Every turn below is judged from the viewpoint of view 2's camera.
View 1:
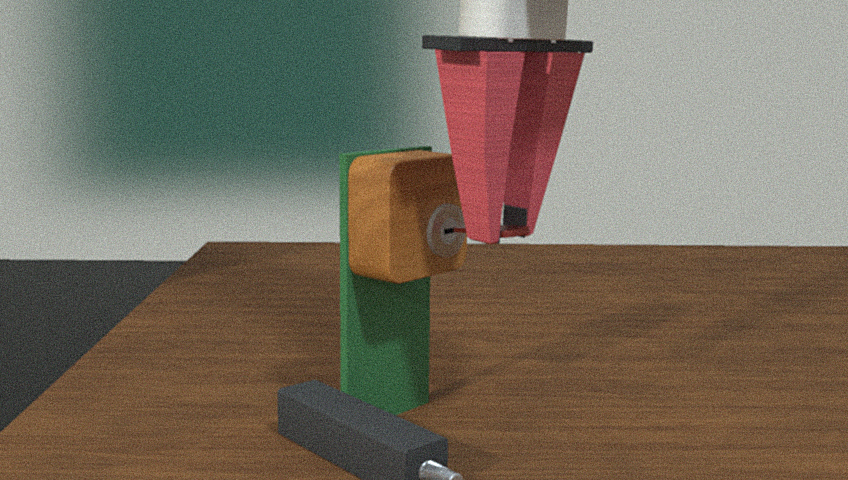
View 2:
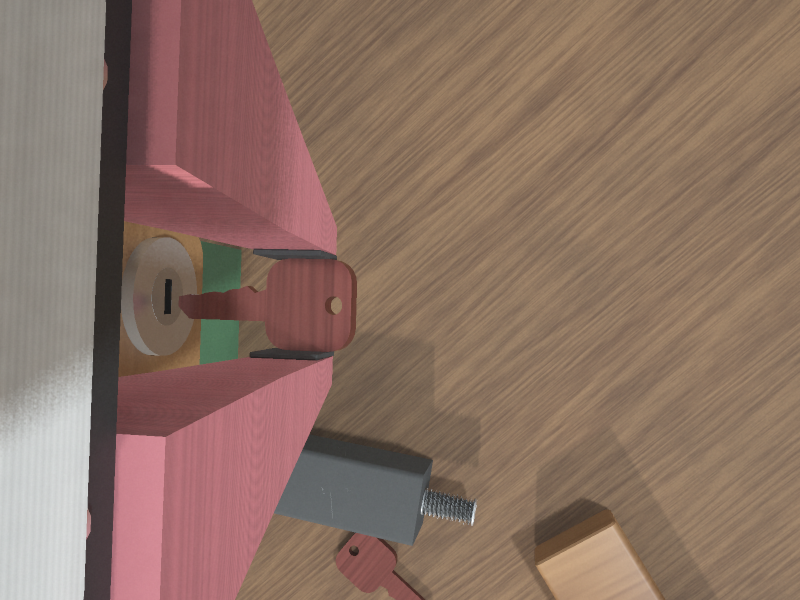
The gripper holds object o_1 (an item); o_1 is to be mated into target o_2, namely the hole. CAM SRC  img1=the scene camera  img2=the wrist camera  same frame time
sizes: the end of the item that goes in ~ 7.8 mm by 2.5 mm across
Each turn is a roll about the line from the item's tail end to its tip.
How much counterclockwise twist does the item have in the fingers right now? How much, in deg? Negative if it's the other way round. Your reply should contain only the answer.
0
